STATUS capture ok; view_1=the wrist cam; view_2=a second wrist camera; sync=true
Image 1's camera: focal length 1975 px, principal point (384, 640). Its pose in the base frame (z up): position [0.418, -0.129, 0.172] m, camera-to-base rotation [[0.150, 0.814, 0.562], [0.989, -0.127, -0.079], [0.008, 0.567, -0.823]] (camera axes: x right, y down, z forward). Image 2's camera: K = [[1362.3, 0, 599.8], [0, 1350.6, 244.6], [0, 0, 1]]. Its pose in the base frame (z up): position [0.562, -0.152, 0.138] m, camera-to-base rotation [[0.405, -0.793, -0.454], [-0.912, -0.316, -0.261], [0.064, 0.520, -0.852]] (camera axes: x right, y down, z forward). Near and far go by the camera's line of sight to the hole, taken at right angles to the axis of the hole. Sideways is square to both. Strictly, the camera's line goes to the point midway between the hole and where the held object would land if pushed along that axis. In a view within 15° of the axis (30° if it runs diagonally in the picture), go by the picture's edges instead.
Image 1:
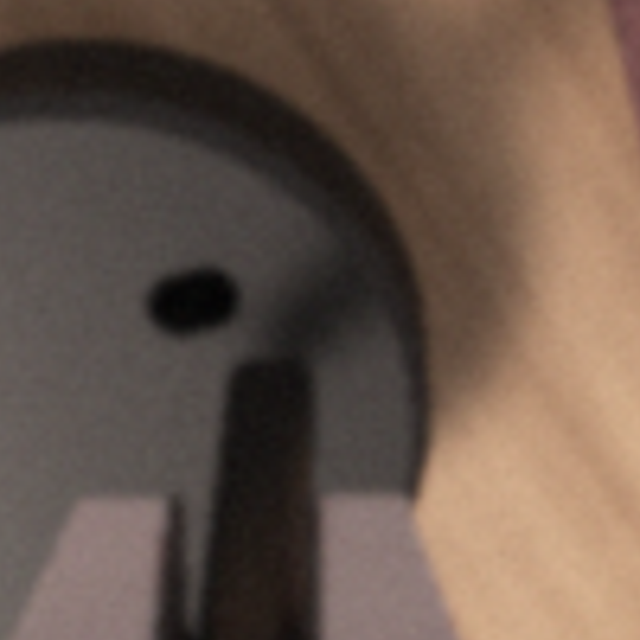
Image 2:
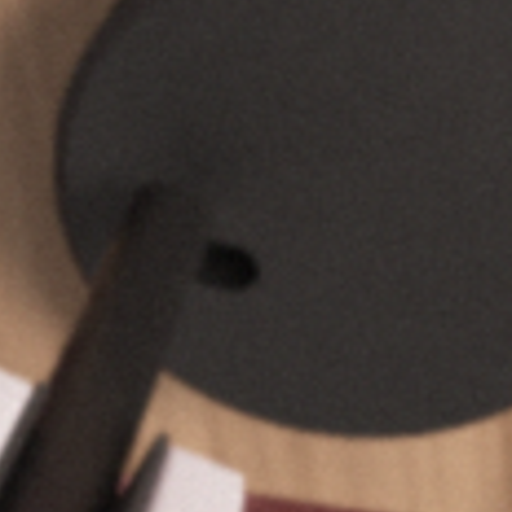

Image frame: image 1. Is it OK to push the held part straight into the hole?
No. Turn the held part 17.9° counterclockwise, as seen from its rear end. Move the held part 7.2 mm left and 4.9 mm to the near side. Then push it straight in.
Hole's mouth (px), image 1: (194, 302)
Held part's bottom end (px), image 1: (271, 386)
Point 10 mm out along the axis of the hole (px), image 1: (184, 357)
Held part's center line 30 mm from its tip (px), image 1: (255, 584)
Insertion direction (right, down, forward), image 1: [-0.01, -0.57, 0.82]
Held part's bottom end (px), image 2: (173, 212)
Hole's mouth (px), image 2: (217, 266)
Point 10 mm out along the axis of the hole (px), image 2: (198, 324)
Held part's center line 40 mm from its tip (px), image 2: (53, 504)
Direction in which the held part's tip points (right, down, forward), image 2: [-0.06, -0.52, 0.85]
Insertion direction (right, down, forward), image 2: [-0.06, -0.52, 0.85]
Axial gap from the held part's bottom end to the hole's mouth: 3.6 mm
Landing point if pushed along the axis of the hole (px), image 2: (181, 193)
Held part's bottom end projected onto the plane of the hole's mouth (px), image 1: (273, 366)
